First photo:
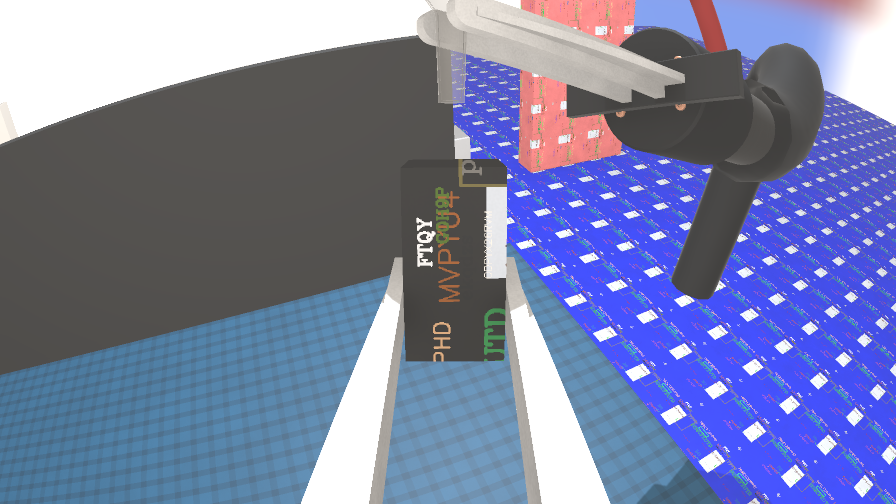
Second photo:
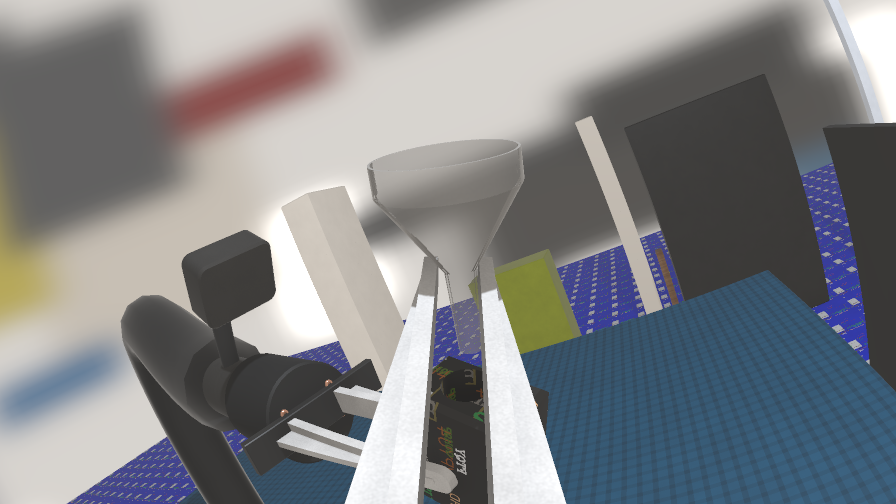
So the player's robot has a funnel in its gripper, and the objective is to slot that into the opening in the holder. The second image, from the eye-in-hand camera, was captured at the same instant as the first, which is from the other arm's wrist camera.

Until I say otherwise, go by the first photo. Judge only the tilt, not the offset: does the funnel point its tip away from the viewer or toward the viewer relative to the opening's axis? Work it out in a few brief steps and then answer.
Tip at (451,102)
20 mm back along its center line: (451,41)
If it were straight, that would be at (450,42)
The difference has a component of 1.3 px toward the viewer
At about 0.73 px/mm, that's 1.3 / 0.73 = 1.8 mm
Its tail end leans asin(1.8 / 20) = 5° that way, so its tip points away from the viewer
So: away

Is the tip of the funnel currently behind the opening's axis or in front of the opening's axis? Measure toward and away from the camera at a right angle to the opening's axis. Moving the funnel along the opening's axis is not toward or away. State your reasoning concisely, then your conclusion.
The first photo: tip at (451,102), opening at (450,159)
The second photo: tip at (471,347), opening at (466,384)
Let g be the gap along the axis, d the offset away from the first photo's camera, and s the offset to the right in the first photo
s ≈ 0.6 mm
In the first photo it looks 18.3 mm out along the axis: 1.0 g = 18.3
In the second photo it looks 2.2 mm across the axis (right is positive): 0.8 d - 0.59 s = 2.2
Solving: g = 18.3 mm, d = 3.2 mm
So: behind
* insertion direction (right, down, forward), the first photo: [0.01, 0.99, 0.17]
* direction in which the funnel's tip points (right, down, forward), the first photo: [0.00, 0.97, 0.26]
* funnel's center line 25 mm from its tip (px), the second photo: (462,281)
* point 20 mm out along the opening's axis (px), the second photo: (464,340)
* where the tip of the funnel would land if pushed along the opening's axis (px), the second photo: (473,388)
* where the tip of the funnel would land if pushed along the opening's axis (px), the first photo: (452,159)
